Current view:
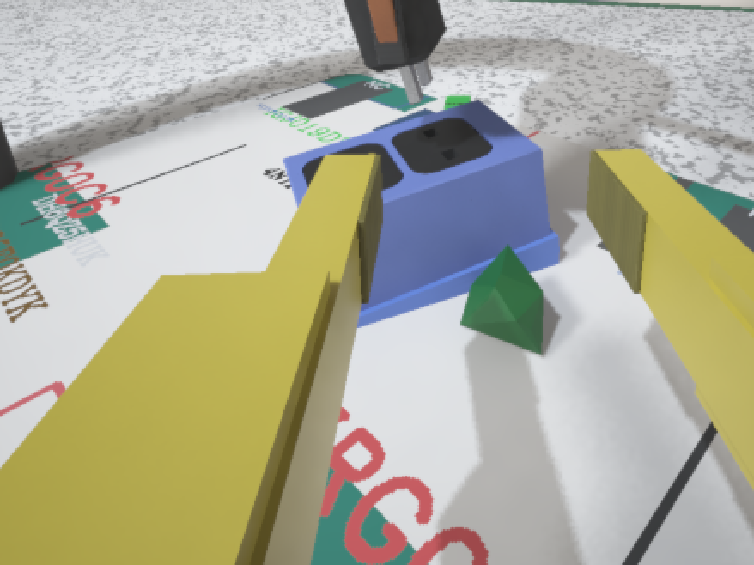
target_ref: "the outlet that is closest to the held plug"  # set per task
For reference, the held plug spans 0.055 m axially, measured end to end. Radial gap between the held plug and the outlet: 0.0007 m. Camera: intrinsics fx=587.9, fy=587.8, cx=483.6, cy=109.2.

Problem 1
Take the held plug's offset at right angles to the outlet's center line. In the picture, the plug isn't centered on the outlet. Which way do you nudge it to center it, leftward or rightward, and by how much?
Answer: Rightward, 3.2 mm
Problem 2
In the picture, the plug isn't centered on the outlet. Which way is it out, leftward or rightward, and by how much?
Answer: Leftward, 3.2 mm
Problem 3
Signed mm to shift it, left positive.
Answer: -3.2 mm
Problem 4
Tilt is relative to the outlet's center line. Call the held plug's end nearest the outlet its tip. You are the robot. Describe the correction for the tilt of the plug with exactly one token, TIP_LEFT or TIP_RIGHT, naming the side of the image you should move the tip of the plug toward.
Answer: TIP_LEFT
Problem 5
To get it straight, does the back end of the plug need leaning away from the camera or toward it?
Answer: Toward the camera
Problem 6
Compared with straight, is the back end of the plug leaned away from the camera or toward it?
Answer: Away from the camera
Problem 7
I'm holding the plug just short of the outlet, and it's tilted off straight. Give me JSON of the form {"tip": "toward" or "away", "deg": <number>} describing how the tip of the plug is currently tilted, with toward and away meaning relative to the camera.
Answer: {"tip": "toward", "deg": 7}
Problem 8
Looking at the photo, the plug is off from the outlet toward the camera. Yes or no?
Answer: No
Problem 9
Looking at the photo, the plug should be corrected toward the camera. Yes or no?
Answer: Yes
